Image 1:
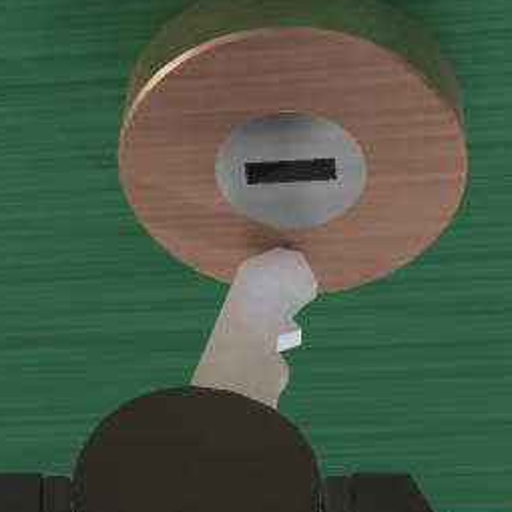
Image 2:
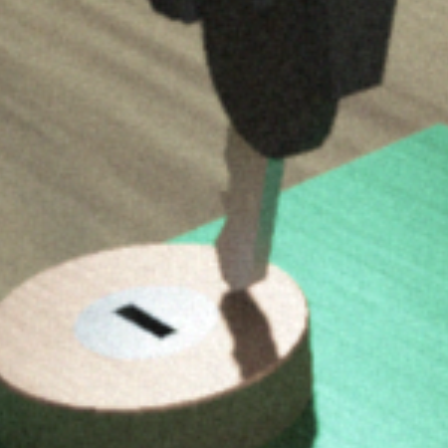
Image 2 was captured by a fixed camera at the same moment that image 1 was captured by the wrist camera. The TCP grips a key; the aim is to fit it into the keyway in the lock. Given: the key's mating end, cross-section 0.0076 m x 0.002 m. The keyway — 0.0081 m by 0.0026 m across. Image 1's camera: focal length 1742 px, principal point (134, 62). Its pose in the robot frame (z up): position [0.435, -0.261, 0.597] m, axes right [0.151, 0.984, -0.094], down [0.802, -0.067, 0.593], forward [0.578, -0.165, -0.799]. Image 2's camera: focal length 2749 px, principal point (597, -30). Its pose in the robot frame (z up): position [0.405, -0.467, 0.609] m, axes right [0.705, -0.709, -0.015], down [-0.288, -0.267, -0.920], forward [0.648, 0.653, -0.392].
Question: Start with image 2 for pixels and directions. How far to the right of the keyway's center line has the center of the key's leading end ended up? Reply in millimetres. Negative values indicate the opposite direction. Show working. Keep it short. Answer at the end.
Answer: Tip at (235, 283), keyway at (145, 321)
Gap along the axis ≈ 0.5 mm
Pushed straight in, it lands at (235, 287)
Its miss has a component of 92.6 px right
Scale that way ≈ 10.47 px/mm
Offset = 92.6 / 10.47 = 8.8 mm
=> +8.8

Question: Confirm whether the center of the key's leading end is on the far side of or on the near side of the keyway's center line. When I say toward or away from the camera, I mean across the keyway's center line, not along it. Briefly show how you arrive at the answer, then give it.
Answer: Image 2: tip at (235, 283), keyway at (145, 321)
Image 1: tip at (289, 257), keyway at (290, 171)
Let g be the gap along the axis, d the offset away from image 2's camera, and s the offset to the right in image 2
s ≈ 8.8 mm
In image 2 it looks 2.8 mm out along the axis: 0.87 g + 0.5 d - 0.01 s = 2.8
In image 1 it looks 0.2 mm across the axis (right is positive): 0.88 d - 0.47 s = 0.2
Solving: g = 0.5 mm, d = 4.9 mm
=> far side

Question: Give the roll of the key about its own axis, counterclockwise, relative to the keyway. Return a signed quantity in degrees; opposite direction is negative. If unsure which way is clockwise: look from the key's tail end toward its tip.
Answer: -9

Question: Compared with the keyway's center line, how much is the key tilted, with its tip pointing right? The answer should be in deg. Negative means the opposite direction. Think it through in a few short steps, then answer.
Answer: Tip at (235, 283)
30 mm back along its center line: (271, 32)
If it were straight, that would be at (214, 2)
The difference has a component of 53.3 px right
At about 10.88 px/mm, that's 53.3 / 10.88 = 4.9 mm
Its tail end leans asin(4.9 / 30) = 9° that way, so its tip points left
=> -9

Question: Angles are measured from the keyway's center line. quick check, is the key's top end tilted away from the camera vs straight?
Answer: no

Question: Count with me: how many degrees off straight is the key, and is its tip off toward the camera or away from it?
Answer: 11 degrees, away from the camera.
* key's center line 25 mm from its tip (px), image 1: (207, 465)
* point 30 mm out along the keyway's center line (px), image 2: (119, 36)
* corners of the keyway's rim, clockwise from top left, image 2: (109, 311), (131, 302), (182, 331), (160, 341)
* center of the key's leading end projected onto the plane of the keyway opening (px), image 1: (289, 253)

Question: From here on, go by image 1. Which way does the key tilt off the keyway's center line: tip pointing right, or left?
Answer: right
